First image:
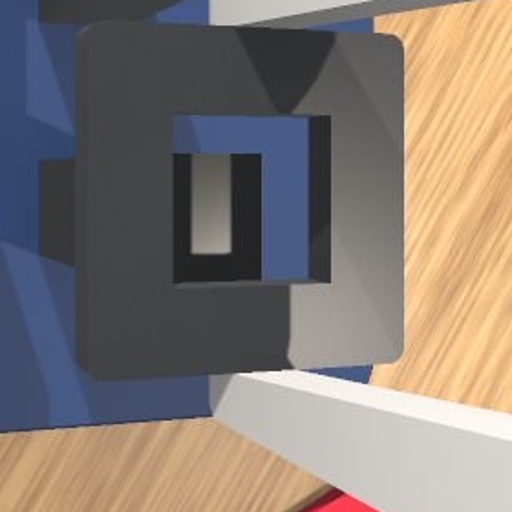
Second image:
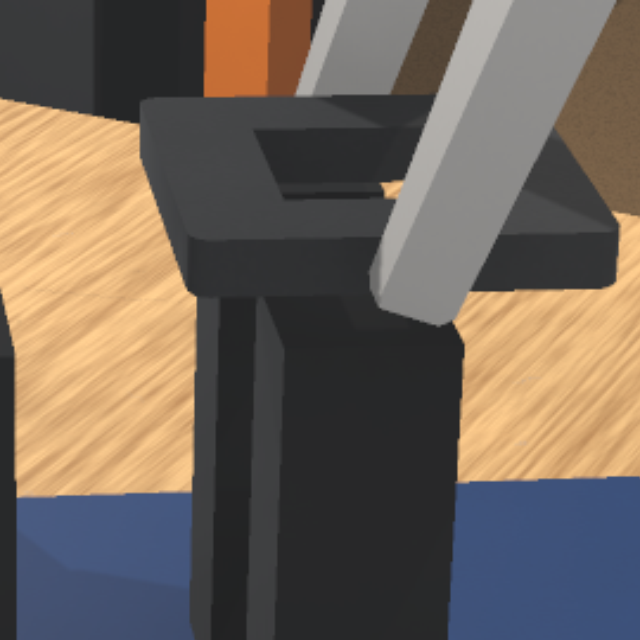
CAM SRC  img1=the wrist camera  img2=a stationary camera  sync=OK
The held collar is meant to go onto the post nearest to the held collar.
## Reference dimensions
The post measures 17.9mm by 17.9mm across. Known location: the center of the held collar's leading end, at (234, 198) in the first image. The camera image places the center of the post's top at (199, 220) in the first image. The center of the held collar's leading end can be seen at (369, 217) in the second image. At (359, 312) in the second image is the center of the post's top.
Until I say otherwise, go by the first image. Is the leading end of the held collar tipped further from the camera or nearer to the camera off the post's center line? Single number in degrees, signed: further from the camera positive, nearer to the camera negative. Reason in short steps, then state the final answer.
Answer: Leading end at (234, 198)
10 mm back along its center line: (268, 200)
If it were straight, that would be at (268, 200)
The difference has a component of 0.0 px nearer to the camera
At about 7.87 px/mm, that's 0.0 / 7.87 = 0.0 mm
Its back end leans asin(0.0 / 10) = 0° that way
Answer: 0
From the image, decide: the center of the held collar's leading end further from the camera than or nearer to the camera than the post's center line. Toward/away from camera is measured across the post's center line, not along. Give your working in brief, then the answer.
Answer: The first image: leading end at (234, 198), post at (199, 220)
The second image: leading end at (369, 217), post at (359, 312)
Let g be the gap along the axis, d the offset away from the first image's camera, and s the offset downward in the first image
s ≈ -3.1 mm
In the first image it looks 4.0 mm out along the axis: 0.37 g + 0.93 d + 0.03 s = 4.0
In the second image it looks 9.4 mm out along the axis: 0.93 g + 0.04 d - 0.37 s = 9.4
Solving: g = 8.8 mm, d = 0.9 mm
Answer: further
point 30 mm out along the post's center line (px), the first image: (304, 232)
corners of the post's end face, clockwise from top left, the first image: (136, 152), (261, 153), (261, 285), (136, 289)
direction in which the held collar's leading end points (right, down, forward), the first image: [-0.30, 0.00, 0.95]
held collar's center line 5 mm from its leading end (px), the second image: (371, 170)
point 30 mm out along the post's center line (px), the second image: (372, 21)
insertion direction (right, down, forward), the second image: [-0.05, 0.90, 0.43]
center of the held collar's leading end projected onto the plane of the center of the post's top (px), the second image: (365, 300)
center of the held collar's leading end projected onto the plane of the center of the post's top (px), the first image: (207, 197)
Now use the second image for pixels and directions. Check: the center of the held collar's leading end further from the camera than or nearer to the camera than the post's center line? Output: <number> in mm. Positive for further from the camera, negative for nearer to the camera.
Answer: 3.2
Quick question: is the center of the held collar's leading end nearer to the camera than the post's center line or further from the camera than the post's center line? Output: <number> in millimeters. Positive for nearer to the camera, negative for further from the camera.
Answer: -3.2
